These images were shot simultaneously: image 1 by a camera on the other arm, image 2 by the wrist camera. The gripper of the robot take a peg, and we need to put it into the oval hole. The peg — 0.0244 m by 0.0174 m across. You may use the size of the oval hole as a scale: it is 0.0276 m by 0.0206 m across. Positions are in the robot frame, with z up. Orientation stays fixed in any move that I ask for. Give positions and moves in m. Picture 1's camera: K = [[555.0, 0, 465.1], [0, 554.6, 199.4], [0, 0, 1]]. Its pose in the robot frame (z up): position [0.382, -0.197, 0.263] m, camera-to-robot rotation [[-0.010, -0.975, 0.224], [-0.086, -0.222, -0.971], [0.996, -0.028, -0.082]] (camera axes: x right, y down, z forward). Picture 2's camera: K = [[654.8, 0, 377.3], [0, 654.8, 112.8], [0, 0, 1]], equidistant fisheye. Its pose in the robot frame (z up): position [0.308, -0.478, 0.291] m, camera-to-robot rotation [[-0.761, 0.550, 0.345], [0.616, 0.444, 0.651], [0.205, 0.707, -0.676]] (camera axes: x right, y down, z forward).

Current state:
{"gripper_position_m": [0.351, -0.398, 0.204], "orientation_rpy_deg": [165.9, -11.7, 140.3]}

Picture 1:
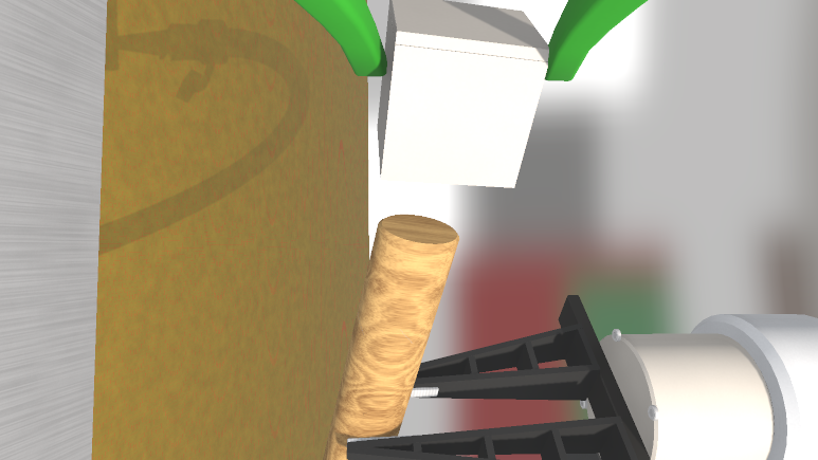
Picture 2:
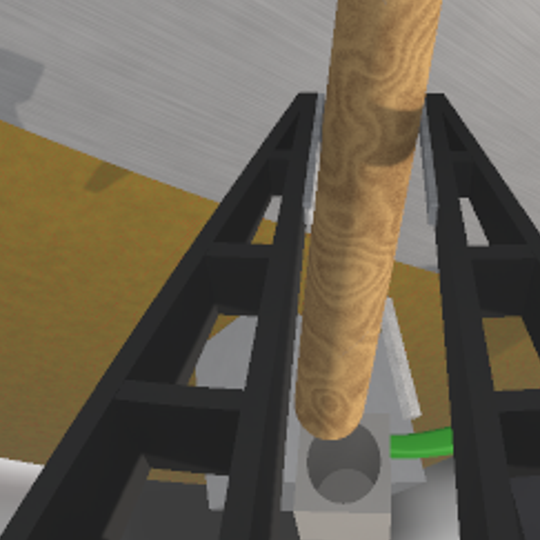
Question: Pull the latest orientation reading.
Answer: [165.9, -11.7, 140.3]
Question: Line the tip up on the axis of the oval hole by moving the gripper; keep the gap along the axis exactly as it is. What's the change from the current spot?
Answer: [-0.002, 0.001, 0.003]
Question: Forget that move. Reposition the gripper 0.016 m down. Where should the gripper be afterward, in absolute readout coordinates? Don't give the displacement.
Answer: [0.351, -0.398, 0.188]
